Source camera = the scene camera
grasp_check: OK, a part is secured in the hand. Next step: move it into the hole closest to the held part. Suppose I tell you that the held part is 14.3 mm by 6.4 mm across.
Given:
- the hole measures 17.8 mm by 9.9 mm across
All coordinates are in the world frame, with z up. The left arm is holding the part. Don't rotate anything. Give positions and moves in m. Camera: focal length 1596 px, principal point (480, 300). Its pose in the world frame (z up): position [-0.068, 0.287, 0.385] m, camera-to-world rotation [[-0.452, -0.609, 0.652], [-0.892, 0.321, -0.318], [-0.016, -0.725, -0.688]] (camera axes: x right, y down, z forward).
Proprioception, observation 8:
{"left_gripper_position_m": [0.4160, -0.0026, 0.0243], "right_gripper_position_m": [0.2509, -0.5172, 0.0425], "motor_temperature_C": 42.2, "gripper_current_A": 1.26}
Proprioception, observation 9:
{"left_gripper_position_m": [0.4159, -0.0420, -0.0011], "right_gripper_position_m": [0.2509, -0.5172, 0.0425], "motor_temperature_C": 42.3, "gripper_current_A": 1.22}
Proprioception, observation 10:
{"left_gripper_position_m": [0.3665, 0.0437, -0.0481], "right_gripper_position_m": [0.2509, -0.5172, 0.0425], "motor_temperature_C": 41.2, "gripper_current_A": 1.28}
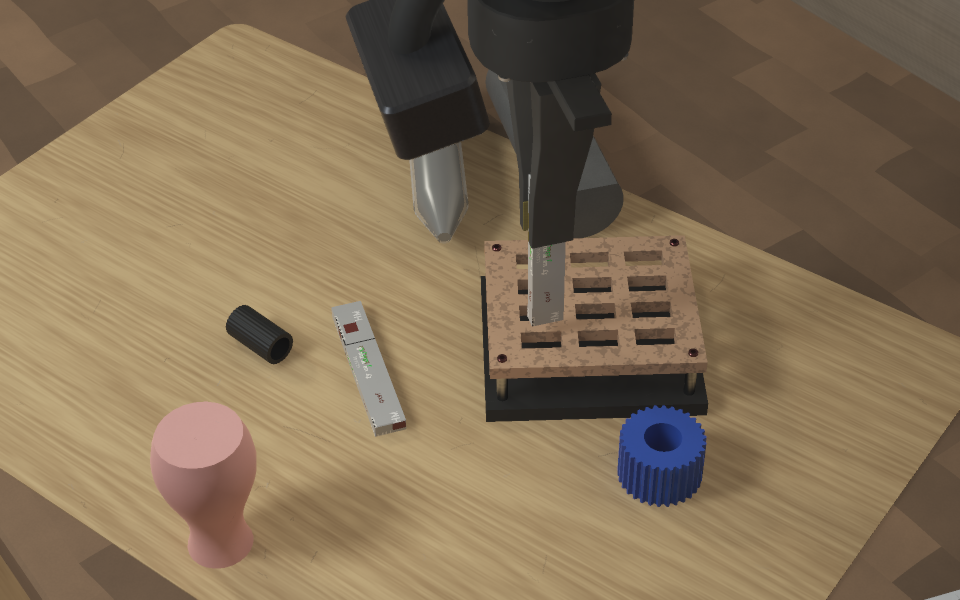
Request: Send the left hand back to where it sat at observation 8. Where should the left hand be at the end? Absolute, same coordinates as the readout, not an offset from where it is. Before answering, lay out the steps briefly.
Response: Now at [0.3665, 0.0437, -0.0481]
Move by [0.0495, -0.0463, 0.0724]
x: 0.3665 + 0.0495 = 0.4160
y: 0.0437 - 0.0463 = -0.0026
z: -0.0481 + 0.0724 = 0.0243
=> [0.4160, -0.0026, 0.0243]
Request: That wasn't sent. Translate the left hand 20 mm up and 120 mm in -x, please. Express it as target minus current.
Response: [-0.1200, 0.0000, 0.0200]
